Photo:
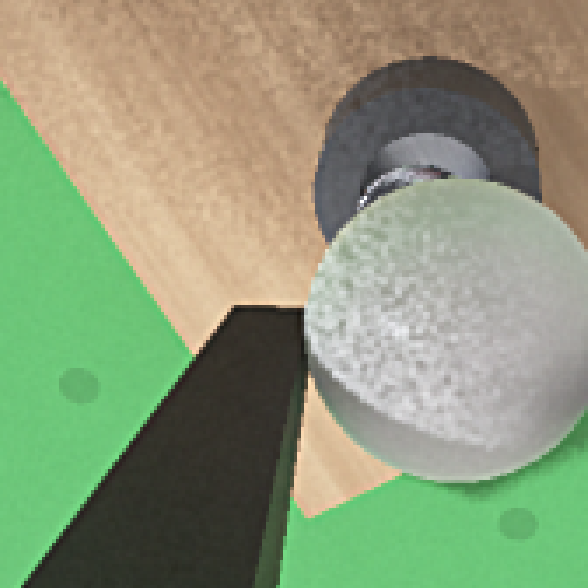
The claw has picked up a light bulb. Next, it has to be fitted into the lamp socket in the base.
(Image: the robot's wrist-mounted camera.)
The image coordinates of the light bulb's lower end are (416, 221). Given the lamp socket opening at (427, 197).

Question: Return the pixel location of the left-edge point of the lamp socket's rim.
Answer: (360, 191)

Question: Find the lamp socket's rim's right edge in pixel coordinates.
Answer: (494, 202)

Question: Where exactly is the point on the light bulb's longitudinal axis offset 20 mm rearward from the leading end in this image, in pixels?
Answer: (445, 299)

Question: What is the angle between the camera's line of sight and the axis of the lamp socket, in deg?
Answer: 21.7

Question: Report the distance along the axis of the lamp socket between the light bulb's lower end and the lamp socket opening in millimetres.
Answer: 7.2 mm

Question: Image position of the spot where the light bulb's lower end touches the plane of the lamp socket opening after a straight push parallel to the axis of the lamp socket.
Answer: (419, 193)

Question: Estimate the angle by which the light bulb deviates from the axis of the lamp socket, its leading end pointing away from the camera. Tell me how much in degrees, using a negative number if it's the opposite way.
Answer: 4.1

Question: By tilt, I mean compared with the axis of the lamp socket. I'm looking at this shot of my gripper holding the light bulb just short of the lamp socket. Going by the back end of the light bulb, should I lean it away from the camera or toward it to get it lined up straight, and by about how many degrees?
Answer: Away from the camera, 4.1°

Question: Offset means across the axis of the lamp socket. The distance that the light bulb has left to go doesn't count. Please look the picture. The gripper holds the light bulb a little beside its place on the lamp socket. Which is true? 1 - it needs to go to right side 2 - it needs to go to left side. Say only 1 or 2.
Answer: 1

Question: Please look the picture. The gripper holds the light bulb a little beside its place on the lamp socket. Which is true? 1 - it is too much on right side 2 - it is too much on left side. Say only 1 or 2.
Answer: 2

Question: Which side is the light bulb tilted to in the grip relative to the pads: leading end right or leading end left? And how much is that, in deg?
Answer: 8.7 degrees left

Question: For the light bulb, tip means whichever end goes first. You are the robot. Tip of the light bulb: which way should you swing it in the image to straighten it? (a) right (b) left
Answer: a

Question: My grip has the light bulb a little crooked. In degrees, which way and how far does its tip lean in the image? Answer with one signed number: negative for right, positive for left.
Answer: 8.5°
